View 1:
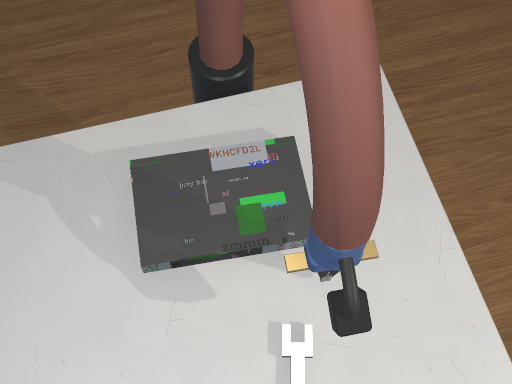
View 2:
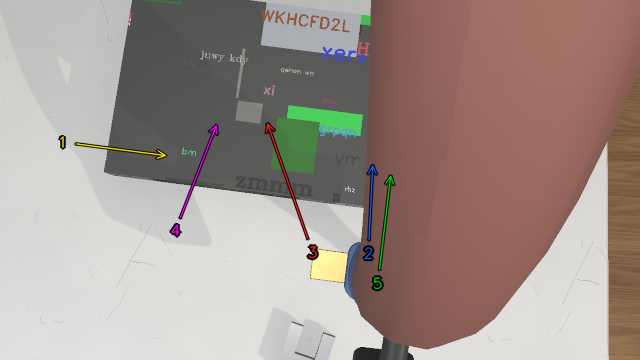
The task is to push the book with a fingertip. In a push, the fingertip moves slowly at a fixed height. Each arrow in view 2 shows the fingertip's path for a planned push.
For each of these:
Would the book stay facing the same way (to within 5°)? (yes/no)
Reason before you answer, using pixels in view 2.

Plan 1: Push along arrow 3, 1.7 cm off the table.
Center of mass: (261, 99)
Path: (307, 238) to (267, 124)
Looking along the push, its line passes 0.2 cm left of the center of mass.
That leaves almost no lever to turn it.
Answer: yes
